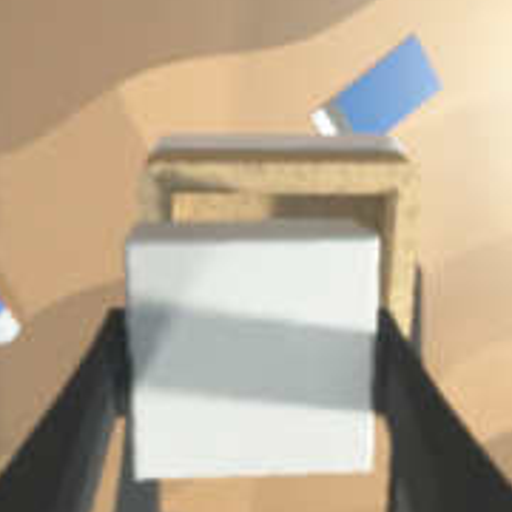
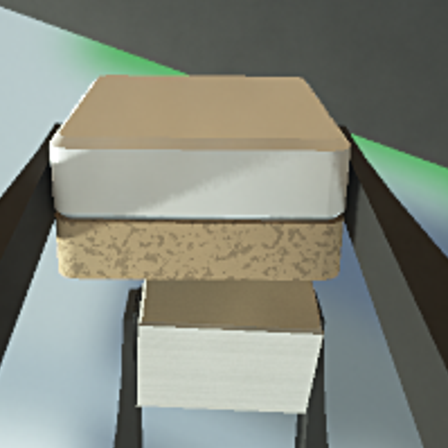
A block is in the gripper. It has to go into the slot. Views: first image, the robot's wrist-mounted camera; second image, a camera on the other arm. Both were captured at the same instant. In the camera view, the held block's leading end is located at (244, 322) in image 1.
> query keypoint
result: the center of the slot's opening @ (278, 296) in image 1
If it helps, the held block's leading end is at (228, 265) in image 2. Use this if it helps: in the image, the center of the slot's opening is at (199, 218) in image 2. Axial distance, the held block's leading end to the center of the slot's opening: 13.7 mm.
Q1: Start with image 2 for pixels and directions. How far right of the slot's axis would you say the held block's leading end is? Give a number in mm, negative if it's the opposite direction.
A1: 7.8

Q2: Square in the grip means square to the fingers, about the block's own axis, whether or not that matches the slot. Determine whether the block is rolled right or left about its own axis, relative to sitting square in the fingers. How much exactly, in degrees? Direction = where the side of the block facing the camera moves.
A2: 0°

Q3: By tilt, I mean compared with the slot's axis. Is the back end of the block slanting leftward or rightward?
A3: It slants leftward.

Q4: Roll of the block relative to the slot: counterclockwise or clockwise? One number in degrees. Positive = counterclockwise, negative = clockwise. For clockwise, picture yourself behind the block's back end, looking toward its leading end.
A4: 0

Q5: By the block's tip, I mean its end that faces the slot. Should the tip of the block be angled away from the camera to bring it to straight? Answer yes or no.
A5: yes

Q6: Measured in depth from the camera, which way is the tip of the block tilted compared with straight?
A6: Toward the camera

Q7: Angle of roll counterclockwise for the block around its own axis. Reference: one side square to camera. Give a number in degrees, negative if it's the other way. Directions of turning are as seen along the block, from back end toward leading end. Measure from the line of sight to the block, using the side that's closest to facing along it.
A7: -6

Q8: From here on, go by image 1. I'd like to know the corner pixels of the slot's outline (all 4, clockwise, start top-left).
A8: (171, 196), (388, 196), (374, 385), (180, 386)

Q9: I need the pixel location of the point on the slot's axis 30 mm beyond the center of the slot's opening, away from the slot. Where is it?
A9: (284, 356)

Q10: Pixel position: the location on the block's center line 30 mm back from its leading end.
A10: (253, 361)

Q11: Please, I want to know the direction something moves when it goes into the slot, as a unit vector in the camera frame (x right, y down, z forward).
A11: [-0.01, -0.44, 0.90]

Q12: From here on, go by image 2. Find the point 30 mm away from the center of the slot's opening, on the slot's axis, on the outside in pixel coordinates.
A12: (199, 317)

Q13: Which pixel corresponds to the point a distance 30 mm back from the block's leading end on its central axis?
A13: (220, 344)

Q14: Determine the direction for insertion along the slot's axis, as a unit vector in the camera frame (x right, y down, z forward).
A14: [0.01, -0.94, -0.33]

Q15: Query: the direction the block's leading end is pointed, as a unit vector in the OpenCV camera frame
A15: [0.07, -0.86, -0.51]

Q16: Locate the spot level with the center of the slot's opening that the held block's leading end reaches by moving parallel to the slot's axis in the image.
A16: (229, 218)

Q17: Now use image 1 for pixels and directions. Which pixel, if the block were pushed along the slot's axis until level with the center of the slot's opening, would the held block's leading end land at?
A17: (245, 297)
